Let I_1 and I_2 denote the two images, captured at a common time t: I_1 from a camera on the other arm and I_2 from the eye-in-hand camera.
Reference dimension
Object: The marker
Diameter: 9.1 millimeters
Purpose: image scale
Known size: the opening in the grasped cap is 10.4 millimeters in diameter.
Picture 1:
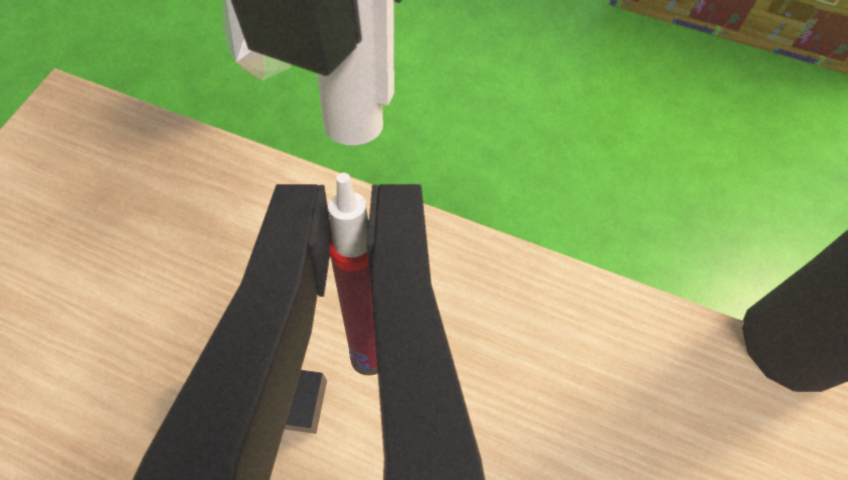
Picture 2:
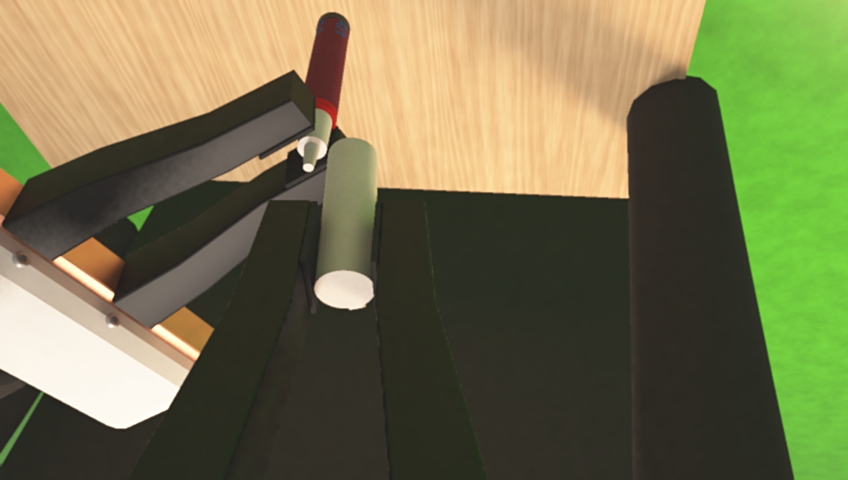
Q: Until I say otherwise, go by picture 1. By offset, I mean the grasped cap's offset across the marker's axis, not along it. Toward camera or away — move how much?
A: 13.2 mm toward the camera.
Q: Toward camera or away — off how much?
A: 13.2 mm away from the camera.
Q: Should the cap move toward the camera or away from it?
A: toward
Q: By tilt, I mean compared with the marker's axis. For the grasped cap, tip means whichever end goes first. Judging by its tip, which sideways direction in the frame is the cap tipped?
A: Left
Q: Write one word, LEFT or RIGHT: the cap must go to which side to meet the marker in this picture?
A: LEFT
